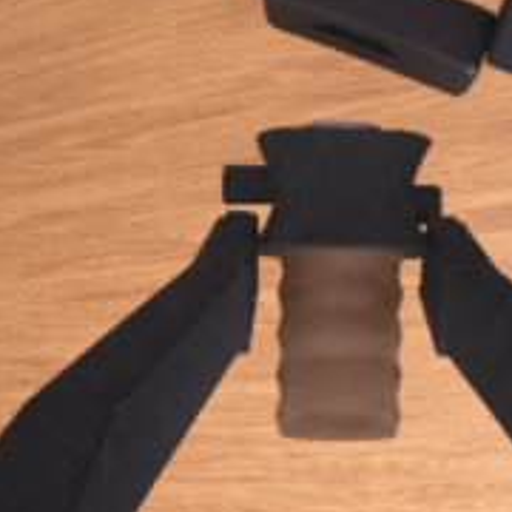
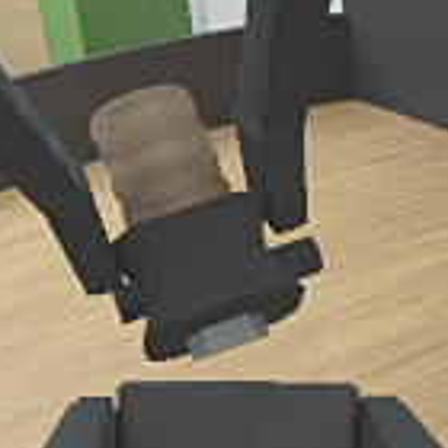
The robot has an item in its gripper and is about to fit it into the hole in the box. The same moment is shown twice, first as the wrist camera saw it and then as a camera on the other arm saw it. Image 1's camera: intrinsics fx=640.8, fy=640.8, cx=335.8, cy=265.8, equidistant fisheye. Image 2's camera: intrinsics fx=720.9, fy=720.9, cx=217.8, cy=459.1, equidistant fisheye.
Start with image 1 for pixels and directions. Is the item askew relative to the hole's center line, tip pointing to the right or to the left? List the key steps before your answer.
Tip at (343, 123)
50 mm back along its center line: (339, 335)
If it were straight, that would be at (263, 319)
The difference has a component of 76.3 px to the right
At about 4.37 px/mm, that's 76.3 / 4.37 = 17.5 mm
Its tail end leans asin(17.5 / 50) = 20° that way, so its tip points to the left
Answer: Left

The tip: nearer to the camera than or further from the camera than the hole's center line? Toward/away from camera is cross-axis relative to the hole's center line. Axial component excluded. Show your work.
Image 1: tip at (343, 123), hole at (355, 39)
Image 2: tip at (233, 346), hole at (250, 387)
Let g be the gap along the axis, d the offset away from image 1's camera, and s the offset to the right in image 1
s ≈ 5.1 mm
In image 1 it looks 19.7 mm out along the axis: 0.9 g + 0.43 d - 0.01 s = 19.7
In image 2 it looks 9.6 mm out along the axis: 0.98 g - 0.22 d - 0.01 s = 9.6
Solving: g = 13.7 mm, d = 17.2 mm
Answer: Further
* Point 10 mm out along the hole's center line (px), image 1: (338, 77)
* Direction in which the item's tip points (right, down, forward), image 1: [0.02, -1.00, 0.10]
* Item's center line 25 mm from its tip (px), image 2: (197, 255)
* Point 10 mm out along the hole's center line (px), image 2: (250, 341)
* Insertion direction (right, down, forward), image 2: [-0.01, 0.99, -0.12]
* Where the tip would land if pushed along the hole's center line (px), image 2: (232, 403)
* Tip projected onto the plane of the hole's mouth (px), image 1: (364, 74)
